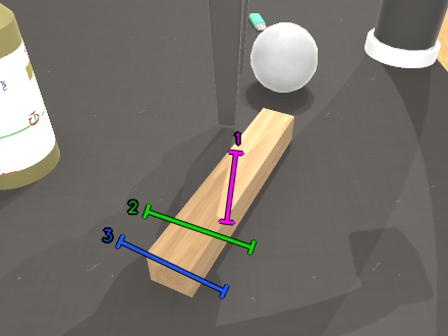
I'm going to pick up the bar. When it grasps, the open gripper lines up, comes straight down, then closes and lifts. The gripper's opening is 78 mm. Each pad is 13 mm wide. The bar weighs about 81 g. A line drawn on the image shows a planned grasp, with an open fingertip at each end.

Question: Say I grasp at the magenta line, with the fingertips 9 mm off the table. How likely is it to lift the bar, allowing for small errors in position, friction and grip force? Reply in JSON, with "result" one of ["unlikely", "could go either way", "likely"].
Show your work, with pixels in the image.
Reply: Open fingertips: (226, 222) and (235, 152)
Way in: a finger hits the bar at (234, 205).
Answer: {"result": "unlikely"}
